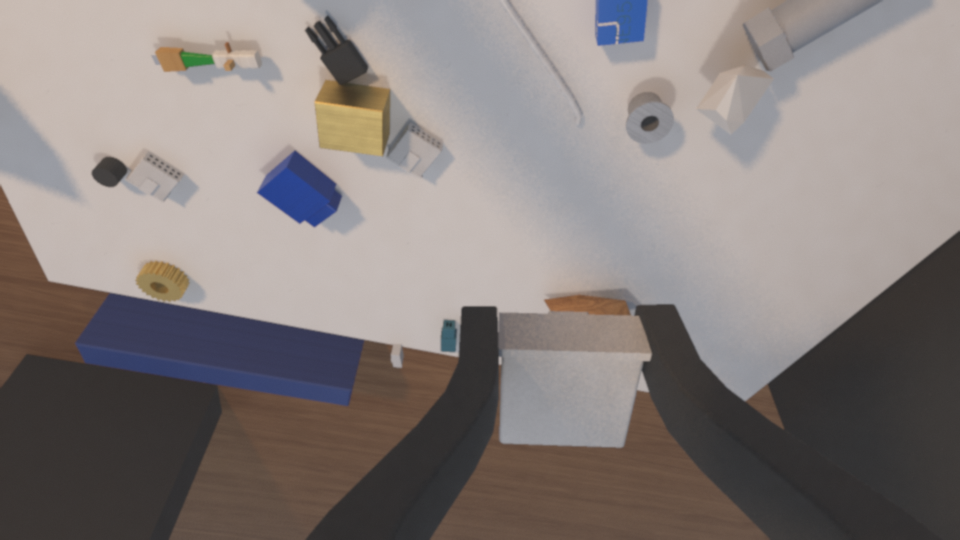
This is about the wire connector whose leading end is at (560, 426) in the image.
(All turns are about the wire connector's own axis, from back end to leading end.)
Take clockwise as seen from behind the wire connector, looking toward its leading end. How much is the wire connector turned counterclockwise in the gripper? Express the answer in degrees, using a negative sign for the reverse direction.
-2

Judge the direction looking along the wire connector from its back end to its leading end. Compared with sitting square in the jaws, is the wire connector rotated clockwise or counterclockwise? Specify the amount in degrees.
Clockwise, 2 degrees

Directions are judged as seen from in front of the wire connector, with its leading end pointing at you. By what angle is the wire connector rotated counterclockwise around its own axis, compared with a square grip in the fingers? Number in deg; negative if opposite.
+2

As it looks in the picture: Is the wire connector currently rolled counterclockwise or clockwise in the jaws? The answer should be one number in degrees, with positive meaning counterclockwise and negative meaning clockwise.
-2
